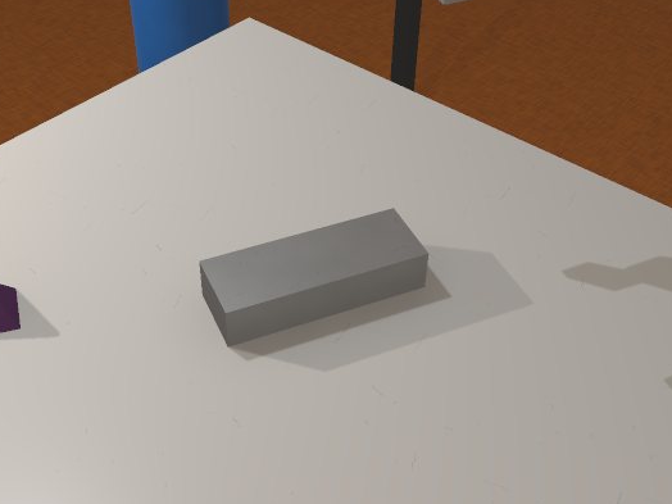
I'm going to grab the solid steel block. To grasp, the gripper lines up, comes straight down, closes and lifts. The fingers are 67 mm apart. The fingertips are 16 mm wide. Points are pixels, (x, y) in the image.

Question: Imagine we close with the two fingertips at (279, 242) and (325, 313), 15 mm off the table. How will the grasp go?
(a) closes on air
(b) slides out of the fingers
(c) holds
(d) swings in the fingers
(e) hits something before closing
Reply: c
